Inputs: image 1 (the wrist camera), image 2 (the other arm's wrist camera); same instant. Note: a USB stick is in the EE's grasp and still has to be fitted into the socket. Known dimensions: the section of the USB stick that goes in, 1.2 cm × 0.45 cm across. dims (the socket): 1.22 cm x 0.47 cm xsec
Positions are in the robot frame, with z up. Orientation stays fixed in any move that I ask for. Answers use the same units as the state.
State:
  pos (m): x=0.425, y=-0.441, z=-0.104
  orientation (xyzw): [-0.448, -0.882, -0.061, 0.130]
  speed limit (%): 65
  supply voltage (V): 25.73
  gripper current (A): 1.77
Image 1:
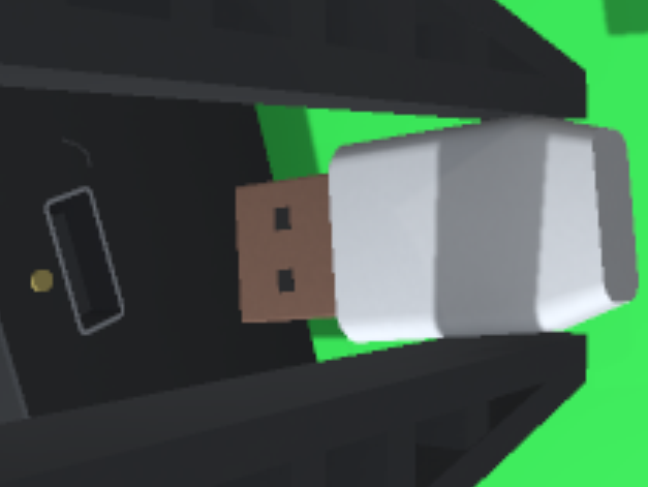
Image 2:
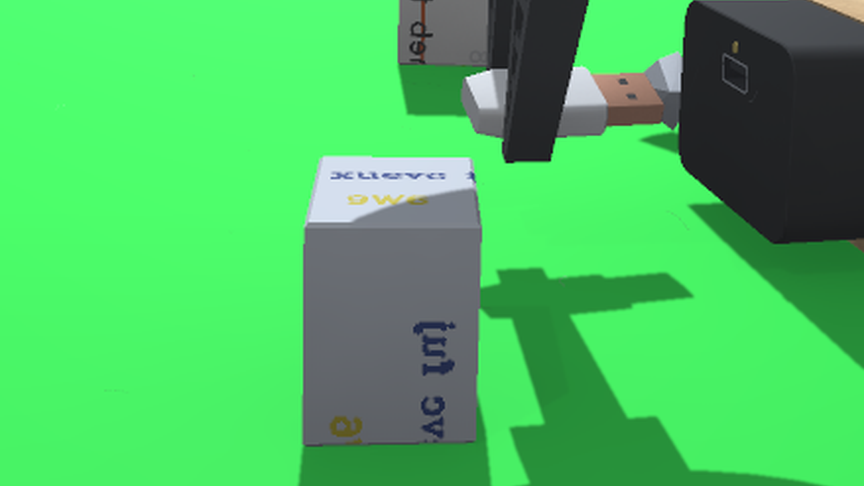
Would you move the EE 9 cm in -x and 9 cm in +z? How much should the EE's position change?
x=-0.090, y=0.000, z=0.090
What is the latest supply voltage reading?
25.73 V
